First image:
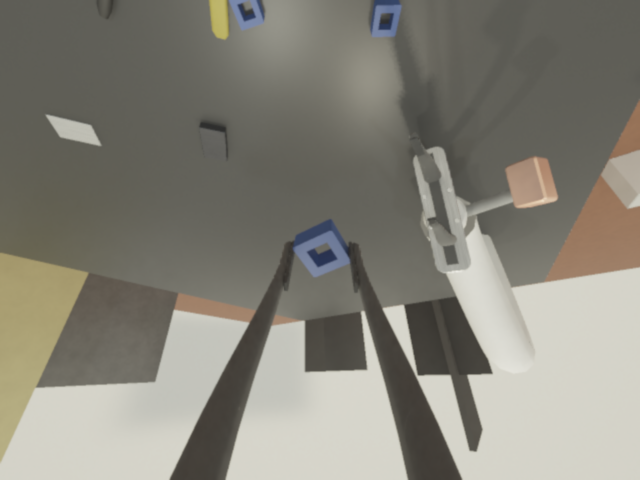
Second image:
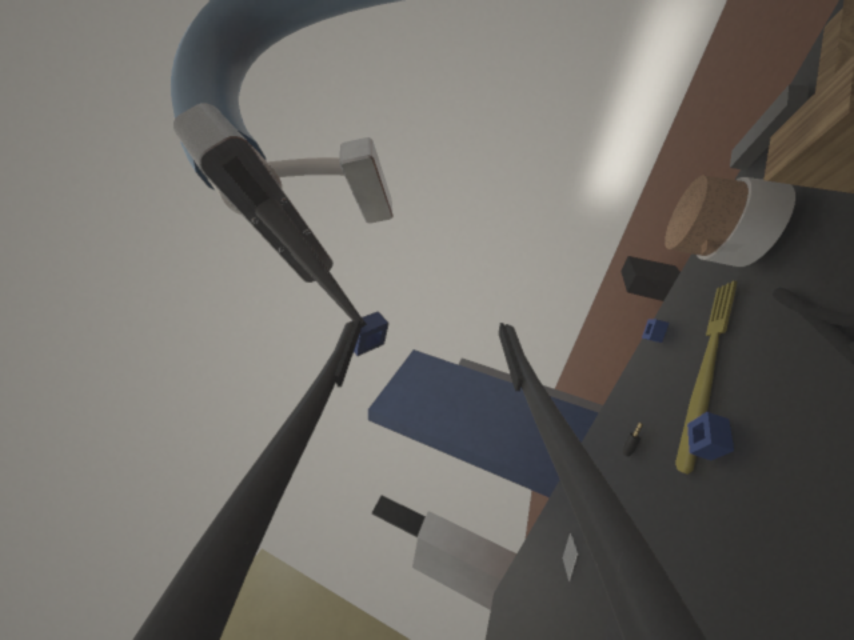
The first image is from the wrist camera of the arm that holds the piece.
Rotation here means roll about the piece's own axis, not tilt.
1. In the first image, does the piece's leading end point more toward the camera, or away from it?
away
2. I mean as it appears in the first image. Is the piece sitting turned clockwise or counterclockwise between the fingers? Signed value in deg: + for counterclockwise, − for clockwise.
30
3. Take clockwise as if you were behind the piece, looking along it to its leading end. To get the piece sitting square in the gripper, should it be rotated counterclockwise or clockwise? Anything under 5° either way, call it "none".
clockwise
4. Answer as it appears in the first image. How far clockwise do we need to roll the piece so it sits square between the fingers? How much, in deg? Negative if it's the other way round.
30
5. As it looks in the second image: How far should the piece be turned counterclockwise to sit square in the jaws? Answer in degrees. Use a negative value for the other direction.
30
